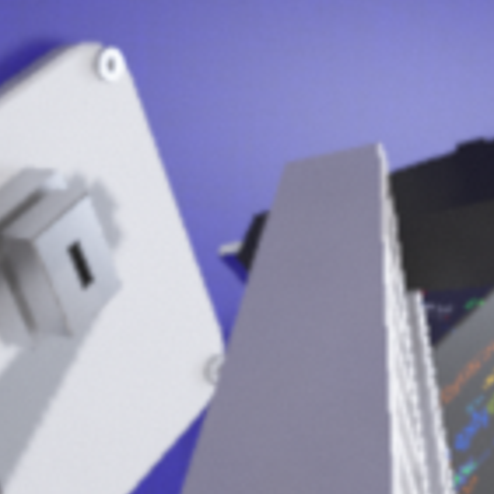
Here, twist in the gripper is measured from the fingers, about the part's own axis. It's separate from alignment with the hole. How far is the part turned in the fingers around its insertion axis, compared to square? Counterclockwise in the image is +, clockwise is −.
14.0°
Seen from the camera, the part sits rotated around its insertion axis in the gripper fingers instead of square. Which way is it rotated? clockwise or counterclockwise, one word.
counterclockwise
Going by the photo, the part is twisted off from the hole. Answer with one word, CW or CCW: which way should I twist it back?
CW
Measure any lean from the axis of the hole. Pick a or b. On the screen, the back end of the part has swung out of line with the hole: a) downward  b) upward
b
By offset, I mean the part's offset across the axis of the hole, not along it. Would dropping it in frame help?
Yes
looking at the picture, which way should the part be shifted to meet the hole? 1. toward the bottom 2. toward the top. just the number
1
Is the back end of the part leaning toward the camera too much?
Yes
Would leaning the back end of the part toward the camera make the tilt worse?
Yes
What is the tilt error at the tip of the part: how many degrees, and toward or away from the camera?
5.2° away from the camera
